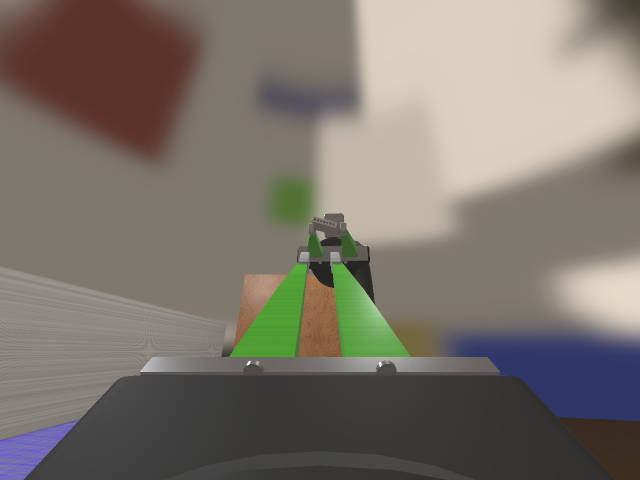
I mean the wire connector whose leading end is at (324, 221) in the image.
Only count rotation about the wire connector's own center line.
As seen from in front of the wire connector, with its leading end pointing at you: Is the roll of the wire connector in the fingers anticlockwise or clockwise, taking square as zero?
clockwise
